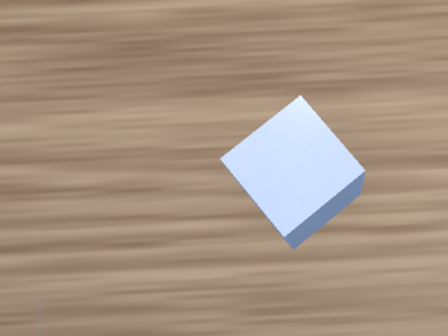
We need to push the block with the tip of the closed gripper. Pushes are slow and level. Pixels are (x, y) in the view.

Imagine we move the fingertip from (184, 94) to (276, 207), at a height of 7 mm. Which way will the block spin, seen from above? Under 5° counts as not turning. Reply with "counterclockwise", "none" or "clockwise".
counterclockwise
